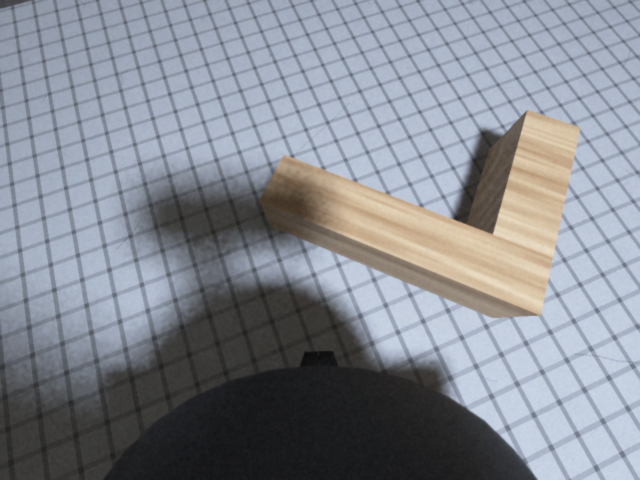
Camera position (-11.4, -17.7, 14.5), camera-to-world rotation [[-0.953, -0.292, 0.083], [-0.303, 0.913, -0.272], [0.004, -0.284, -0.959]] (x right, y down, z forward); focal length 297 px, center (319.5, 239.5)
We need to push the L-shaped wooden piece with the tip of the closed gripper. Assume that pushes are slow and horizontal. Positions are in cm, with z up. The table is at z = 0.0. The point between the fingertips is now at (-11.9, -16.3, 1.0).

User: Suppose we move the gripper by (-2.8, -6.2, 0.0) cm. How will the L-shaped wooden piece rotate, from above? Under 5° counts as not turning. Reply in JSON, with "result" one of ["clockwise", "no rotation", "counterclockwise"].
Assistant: {"result": "no rotation"}

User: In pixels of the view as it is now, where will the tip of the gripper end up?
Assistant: (415, 247)

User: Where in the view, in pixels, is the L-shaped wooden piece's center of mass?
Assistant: (438, 223)

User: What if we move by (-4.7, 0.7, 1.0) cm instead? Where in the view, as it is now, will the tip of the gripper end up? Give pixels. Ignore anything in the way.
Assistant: (434, 426)

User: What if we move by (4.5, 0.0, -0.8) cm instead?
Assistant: (225, 329)
